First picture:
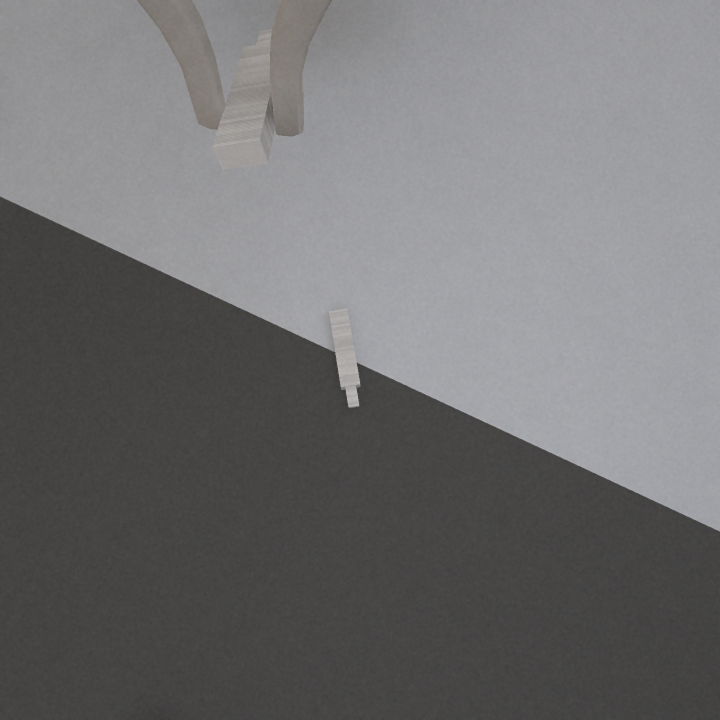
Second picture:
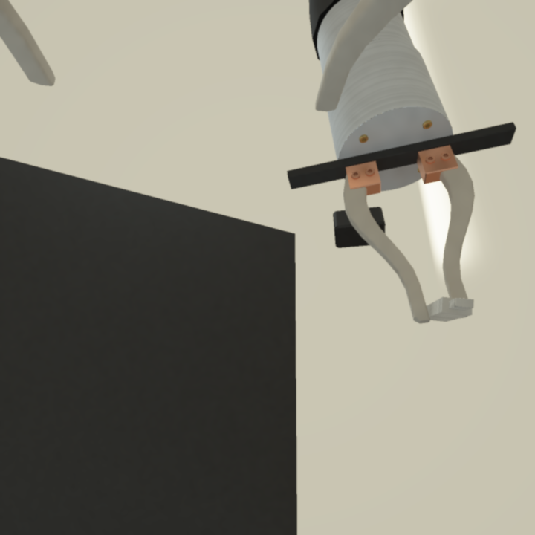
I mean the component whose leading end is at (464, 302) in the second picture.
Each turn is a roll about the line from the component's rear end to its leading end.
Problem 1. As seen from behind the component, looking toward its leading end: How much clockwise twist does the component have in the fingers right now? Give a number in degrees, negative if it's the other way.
-15
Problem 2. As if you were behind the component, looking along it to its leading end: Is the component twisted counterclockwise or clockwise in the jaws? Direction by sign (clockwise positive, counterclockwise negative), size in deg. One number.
-15
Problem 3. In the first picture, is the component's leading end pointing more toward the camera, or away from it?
Away
